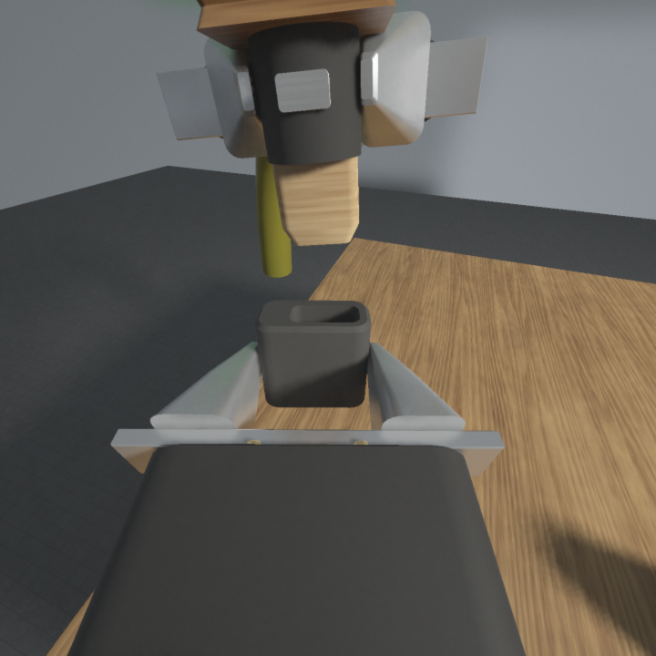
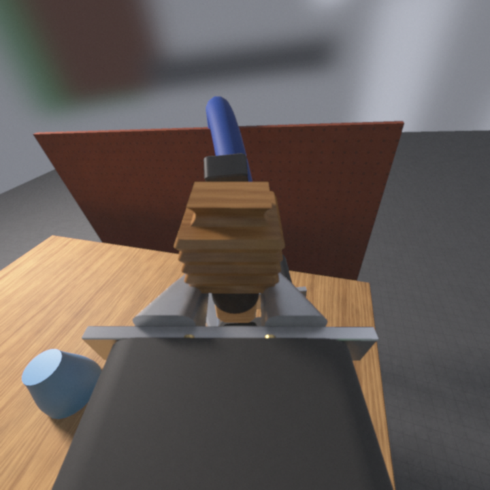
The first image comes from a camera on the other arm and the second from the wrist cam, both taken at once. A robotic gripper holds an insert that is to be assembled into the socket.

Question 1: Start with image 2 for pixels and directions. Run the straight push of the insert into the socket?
No. Swing the insert's rear end 5° to the left, pivoting on its tip. Roll it 2° anticlockwise, as seen from its rear end. Shift the insert 3 mm further from the camera. Then push it straight in.
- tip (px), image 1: (322, 240)
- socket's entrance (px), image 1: (325, 313)
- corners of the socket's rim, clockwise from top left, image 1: (292, 305), (358, 305), (360, 322), (288, 322)
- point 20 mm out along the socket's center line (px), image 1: (324, 268)
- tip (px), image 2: (236, 316)
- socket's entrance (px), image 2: (239, 330)
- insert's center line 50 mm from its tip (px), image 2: (234, 271)
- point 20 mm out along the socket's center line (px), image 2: (237, 319)
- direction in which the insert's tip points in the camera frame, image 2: [0.00, 0.74, 0.67]
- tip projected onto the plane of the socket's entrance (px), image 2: (240, 333)
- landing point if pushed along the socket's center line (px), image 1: (323, 310)
